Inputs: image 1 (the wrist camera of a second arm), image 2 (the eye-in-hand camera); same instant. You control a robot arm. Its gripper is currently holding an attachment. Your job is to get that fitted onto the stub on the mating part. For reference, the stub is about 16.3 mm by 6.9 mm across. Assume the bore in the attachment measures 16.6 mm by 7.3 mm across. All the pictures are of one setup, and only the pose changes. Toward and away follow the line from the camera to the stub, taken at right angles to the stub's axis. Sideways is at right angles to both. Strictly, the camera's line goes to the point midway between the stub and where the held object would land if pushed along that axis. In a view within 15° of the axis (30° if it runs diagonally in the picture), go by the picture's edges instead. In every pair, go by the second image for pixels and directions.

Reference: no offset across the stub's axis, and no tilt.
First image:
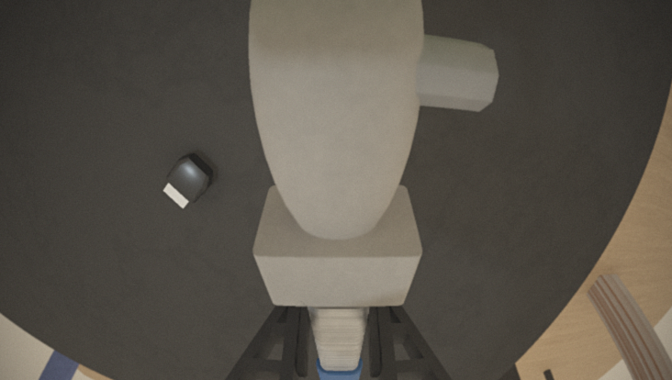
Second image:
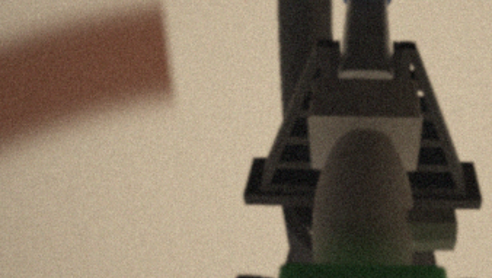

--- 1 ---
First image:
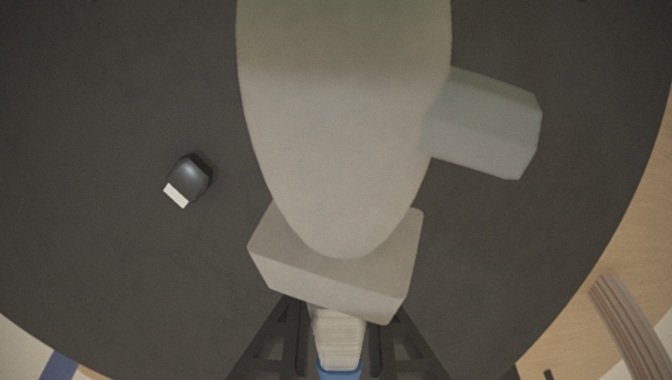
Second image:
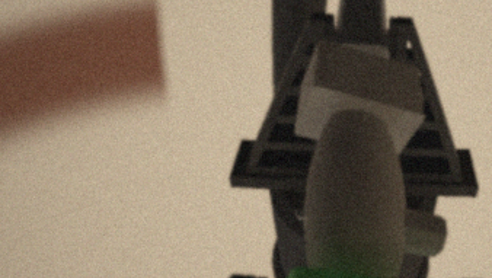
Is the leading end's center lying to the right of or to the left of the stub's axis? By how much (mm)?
0.0 mm
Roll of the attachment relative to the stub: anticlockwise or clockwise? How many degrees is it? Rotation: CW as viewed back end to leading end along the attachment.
Clockwise, 18°
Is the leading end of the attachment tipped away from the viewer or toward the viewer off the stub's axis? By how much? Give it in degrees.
Toward, 9°
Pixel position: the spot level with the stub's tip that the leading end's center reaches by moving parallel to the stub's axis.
(360, 54)

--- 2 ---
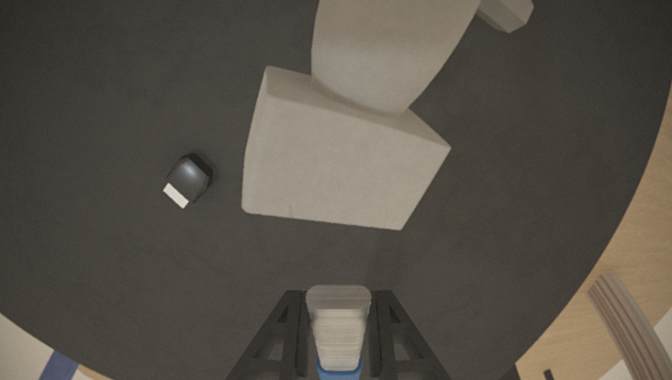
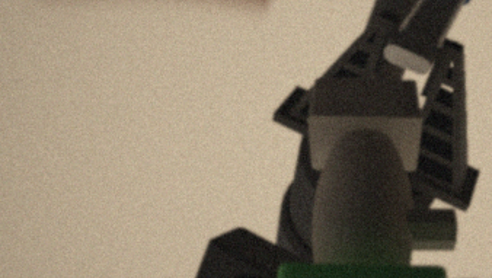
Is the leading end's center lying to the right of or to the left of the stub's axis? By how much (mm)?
Left, 3.4 mm
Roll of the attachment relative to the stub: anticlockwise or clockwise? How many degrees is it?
Anticlockwise, 13°
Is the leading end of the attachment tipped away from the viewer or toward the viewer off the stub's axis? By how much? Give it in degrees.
Away, 11°
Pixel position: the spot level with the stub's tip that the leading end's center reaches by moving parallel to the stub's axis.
(401, 48)
